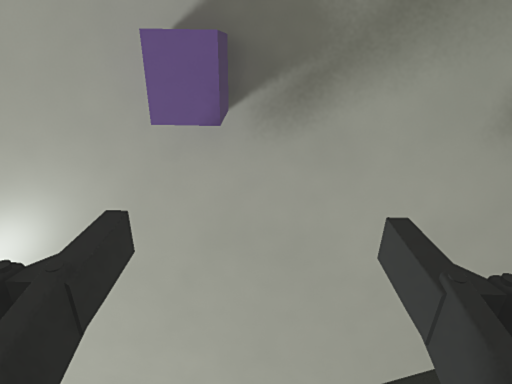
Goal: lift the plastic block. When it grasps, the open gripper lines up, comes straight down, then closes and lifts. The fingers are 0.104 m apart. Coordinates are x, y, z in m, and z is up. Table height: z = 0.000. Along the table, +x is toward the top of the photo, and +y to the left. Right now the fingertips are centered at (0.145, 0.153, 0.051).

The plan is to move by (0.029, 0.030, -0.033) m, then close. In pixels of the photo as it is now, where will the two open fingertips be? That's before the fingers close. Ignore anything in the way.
(83, 141) and (302, 147)

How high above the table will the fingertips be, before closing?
0.019 m

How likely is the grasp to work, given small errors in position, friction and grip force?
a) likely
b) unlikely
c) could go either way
b
